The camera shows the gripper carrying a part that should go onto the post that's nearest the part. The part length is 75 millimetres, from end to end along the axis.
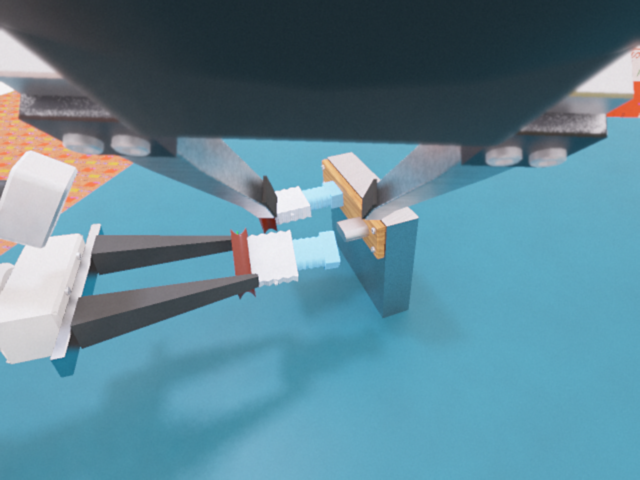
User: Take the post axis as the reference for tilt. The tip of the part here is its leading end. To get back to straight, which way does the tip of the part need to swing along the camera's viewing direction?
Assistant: Away from the camera
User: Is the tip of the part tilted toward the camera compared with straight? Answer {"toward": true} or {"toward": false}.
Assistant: {"toward": true}
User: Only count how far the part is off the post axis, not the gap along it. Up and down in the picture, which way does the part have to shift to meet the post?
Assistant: Up
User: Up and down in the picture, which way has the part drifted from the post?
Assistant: Down
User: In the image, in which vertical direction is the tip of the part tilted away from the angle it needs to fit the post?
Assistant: Down
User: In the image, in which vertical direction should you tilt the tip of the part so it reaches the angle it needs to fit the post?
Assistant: Up
